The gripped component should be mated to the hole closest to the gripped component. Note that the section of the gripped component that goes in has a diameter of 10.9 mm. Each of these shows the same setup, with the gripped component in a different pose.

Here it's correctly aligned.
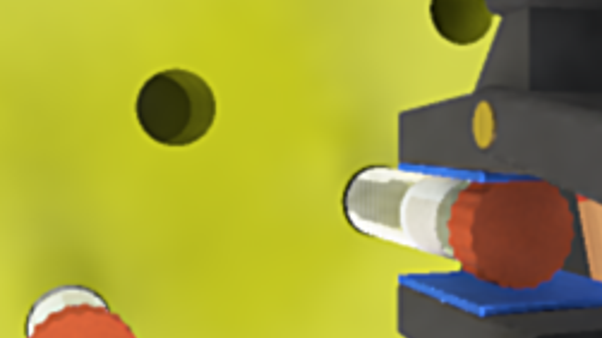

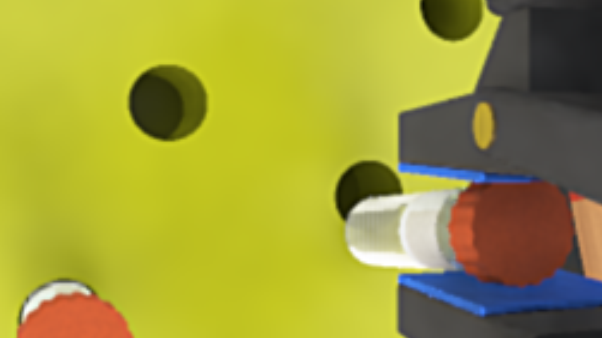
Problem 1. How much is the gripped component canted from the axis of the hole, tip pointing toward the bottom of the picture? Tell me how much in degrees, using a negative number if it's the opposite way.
4

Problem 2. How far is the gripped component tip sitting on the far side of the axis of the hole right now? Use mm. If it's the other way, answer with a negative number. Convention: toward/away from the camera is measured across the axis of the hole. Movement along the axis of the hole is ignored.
1.6
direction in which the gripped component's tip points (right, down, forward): [-0.42, 0.10, 0.90]
